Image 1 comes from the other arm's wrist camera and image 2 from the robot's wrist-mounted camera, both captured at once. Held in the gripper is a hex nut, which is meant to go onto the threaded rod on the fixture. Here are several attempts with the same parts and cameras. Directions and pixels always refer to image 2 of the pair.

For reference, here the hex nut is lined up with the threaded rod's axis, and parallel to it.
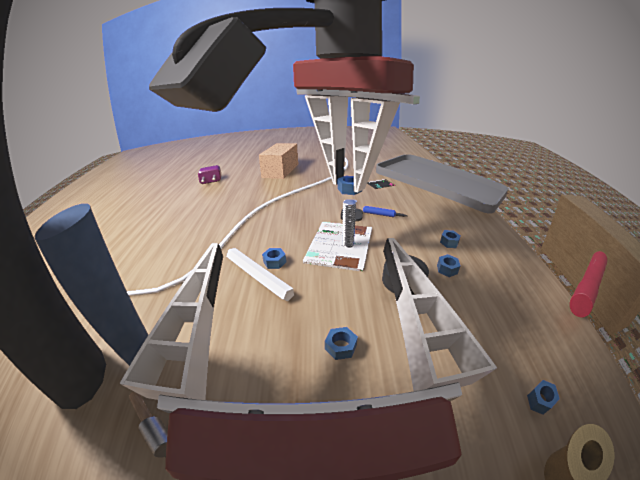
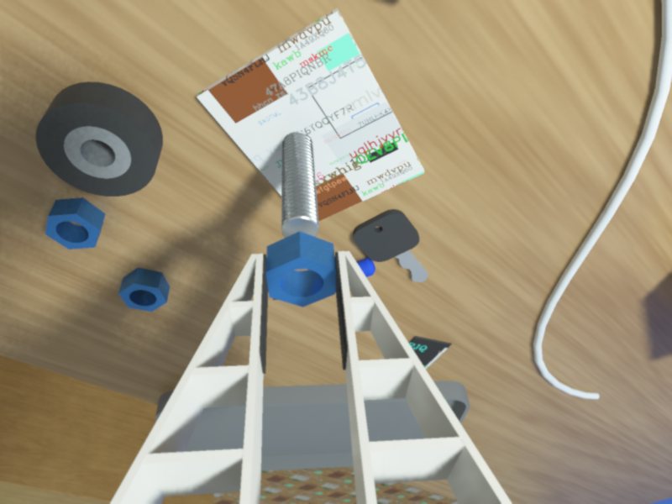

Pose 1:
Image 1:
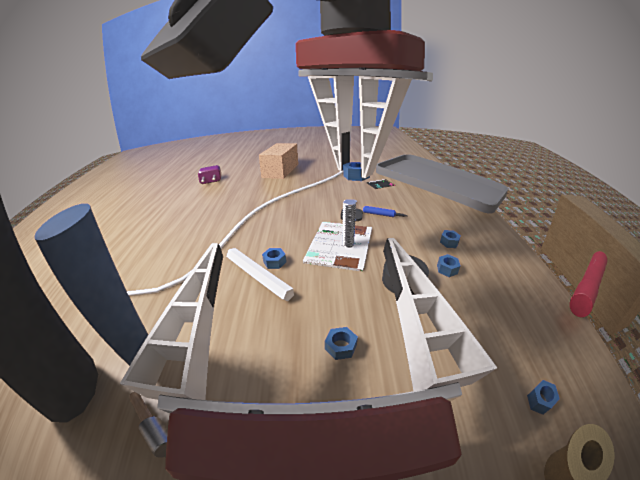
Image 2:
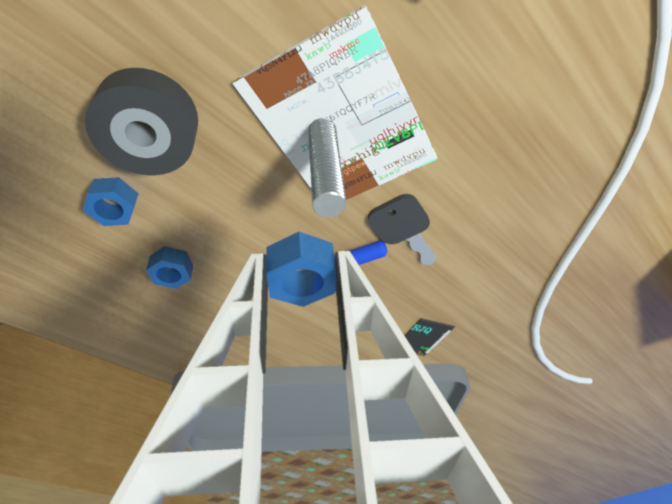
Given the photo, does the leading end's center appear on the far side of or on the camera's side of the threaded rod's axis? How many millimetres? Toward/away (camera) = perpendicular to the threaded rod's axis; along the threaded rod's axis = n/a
Camera's side, 5.3 mm
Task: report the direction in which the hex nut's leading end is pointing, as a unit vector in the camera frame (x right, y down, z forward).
[-0.09, -0.73, 0.68]

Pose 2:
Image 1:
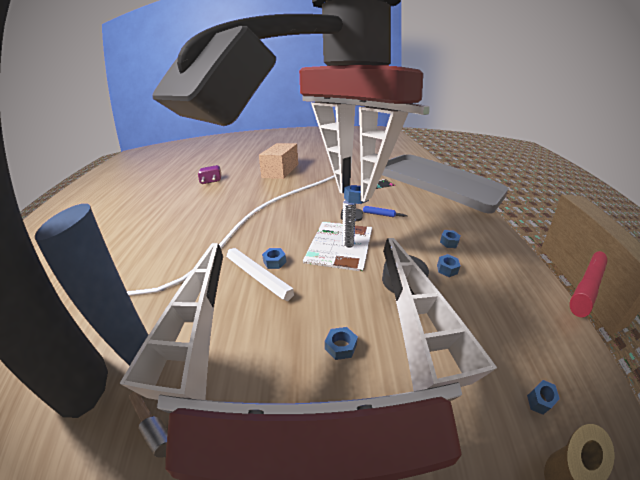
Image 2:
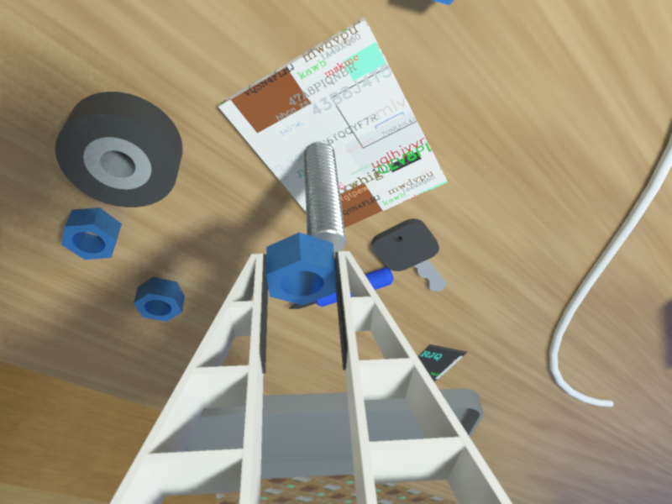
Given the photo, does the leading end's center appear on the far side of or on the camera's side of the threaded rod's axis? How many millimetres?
Camera's side, 1.1 mm
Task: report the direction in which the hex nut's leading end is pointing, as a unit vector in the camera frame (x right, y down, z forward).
[-0.08, -0.78, 0.62]

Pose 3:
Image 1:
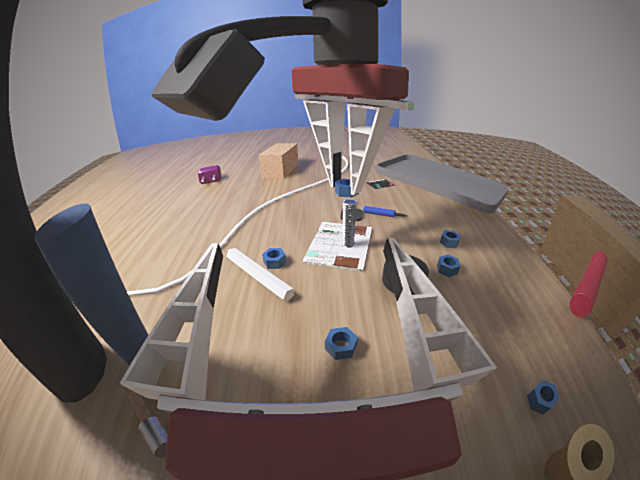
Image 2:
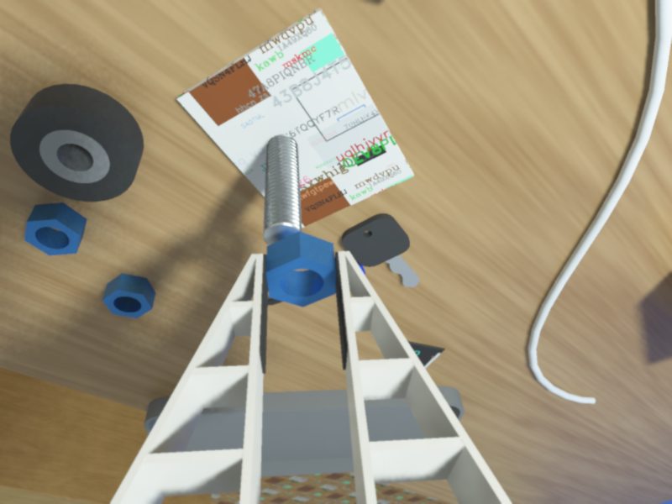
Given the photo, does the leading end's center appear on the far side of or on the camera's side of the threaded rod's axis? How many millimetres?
Far side, 2.0 mm
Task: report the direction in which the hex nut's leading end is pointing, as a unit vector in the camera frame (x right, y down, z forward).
[-0.07, -0.72, 0.69]
